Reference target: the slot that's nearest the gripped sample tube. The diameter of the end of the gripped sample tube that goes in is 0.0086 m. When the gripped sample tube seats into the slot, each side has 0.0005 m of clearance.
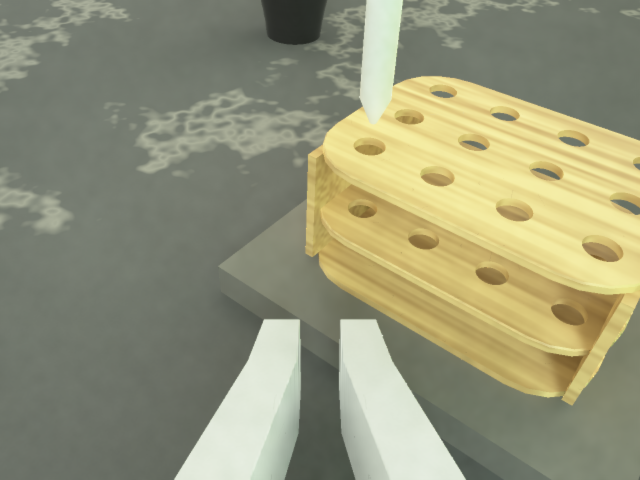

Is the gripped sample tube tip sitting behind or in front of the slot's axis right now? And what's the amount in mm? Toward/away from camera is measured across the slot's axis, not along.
in front, 1.8 mm
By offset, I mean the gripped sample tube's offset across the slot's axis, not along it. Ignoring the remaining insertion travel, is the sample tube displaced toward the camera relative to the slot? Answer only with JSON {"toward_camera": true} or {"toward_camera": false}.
{"toward_camera": true}
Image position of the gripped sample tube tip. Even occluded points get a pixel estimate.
(373, 122)
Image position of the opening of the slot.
(369, 146)
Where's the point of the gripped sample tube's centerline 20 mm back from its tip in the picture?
(379, 55)
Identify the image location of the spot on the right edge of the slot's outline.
(385, 147)
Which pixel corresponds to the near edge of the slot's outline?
(368, 155)
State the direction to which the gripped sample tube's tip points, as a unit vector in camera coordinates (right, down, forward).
[-0.01, 0.71, 0.70]
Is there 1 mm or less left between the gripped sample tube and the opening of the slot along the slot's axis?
no
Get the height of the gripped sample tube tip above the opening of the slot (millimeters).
9.2 mm
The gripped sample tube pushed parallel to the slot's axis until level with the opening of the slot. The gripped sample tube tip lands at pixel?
(370, 149)
